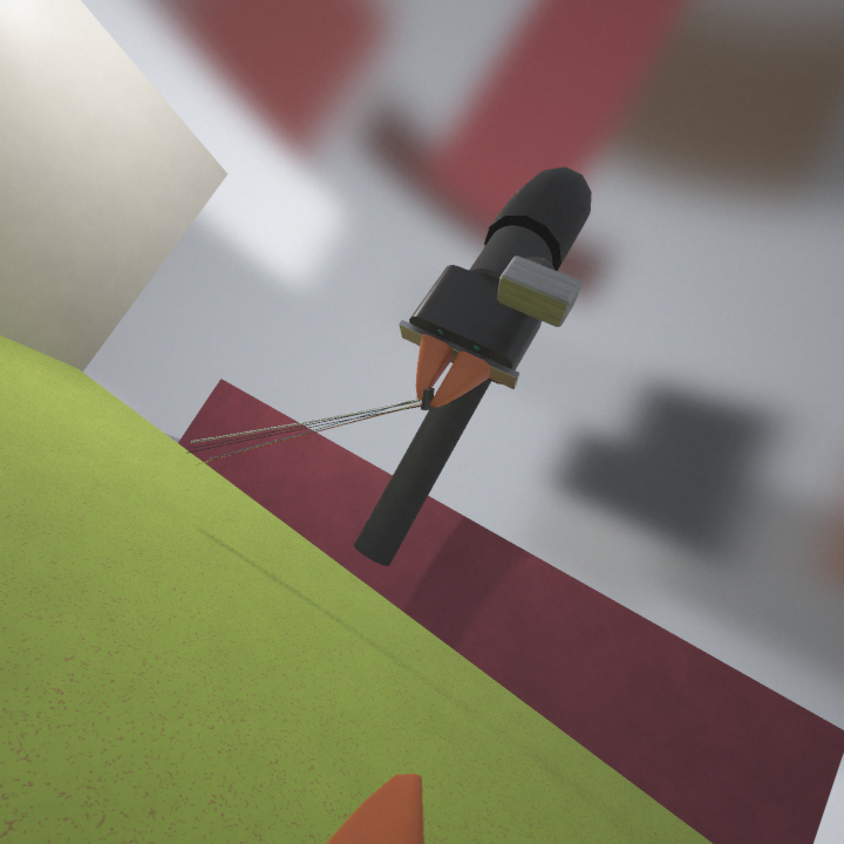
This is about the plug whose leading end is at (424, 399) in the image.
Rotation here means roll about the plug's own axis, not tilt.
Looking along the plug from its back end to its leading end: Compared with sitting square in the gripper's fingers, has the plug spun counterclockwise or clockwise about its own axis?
clockwise
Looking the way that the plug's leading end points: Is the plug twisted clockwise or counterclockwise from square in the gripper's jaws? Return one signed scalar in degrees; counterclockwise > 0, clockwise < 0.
-14.8
